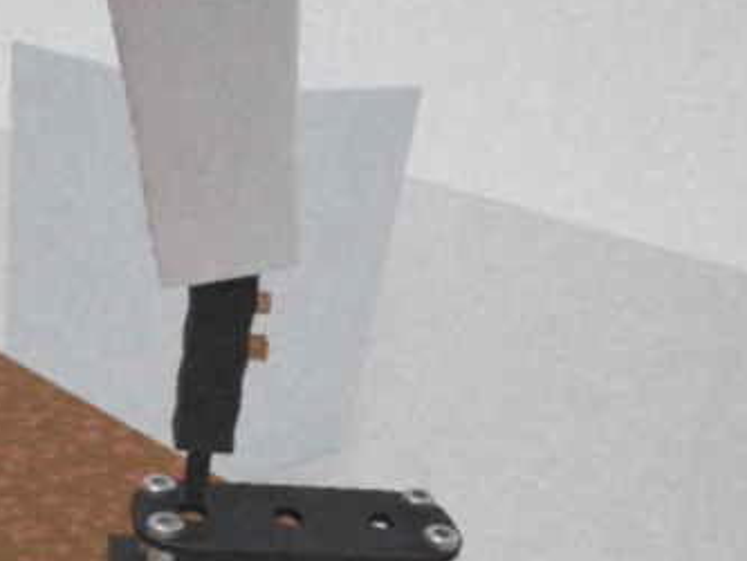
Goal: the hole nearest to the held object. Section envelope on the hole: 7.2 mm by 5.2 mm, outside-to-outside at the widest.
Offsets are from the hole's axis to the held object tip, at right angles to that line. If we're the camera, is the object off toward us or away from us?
away from us

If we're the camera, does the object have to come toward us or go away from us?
toward us
